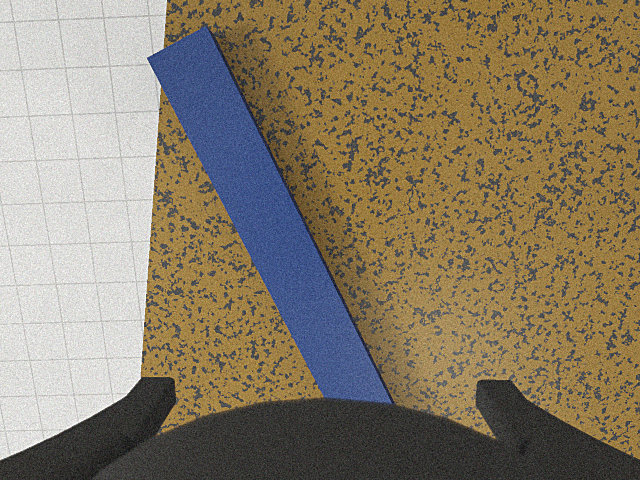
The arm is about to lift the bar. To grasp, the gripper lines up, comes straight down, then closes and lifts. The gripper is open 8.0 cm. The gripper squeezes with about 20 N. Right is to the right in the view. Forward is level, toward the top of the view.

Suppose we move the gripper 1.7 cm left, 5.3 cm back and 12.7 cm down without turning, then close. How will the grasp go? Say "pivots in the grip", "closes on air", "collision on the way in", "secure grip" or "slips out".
collision on the way in

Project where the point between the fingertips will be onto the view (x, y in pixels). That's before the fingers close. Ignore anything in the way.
(295, 356)
